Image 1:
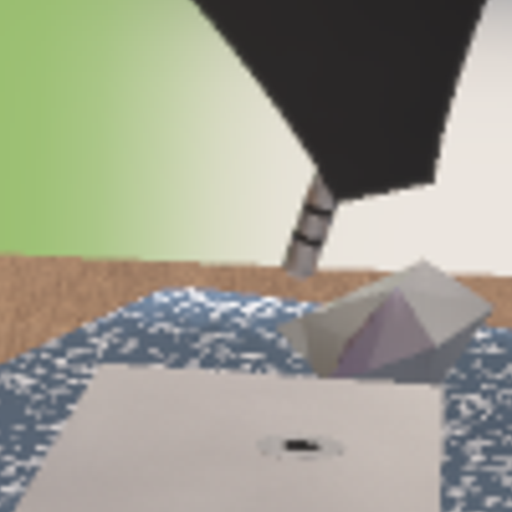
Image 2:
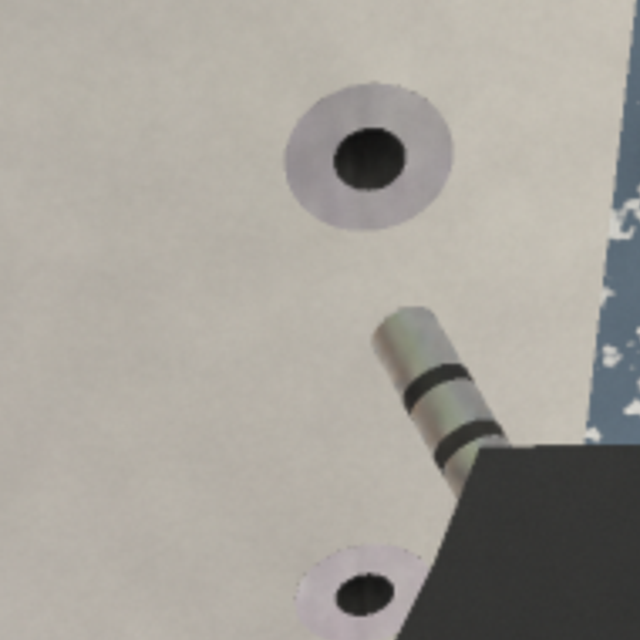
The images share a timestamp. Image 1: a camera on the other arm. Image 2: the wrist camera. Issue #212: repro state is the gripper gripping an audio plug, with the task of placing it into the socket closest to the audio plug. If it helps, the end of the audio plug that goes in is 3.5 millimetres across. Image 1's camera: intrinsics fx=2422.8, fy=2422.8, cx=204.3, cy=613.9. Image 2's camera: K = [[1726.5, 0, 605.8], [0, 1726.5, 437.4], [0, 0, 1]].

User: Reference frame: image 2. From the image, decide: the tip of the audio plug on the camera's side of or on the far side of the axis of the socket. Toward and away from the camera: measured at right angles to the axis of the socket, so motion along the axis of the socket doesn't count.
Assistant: Camera's side
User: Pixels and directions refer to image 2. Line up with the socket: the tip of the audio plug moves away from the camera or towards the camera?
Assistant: Away
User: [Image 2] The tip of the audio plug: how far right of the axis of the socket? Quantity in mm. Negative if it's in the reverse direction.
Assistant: -1.1
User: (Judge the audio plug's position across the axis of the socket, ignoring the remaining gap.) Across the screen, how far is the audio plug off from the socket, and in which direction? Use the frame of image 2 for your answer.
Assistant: 1.1 mm to the left
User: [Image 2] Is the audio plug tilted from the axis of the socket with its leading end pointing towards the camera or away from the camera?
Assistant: Towards
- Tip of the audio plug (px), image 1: [296, 272]
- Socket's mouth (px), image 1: [300, 446]
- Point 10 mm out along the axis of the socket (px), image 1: [306, 355]
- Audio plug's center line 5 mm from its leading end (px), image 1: [311, 231]
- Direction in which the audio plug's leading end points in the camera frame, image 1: [-0.28, 0.76, 0.58]
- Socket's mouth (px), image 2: [370, 159]
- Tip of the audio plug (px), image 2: [398, 323]
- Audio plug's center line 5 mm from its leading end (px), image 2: [442, 399]
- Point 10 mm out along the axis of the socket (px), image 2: [400, 255]
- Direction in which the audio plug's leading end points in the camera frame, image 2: [-0.47, -0.76, 0.44]
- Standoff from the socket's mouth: 18.4 mm
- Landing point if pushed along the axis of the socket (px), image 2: [342, 134]
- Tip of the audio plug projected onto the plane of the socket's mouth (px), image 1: [286, 441]
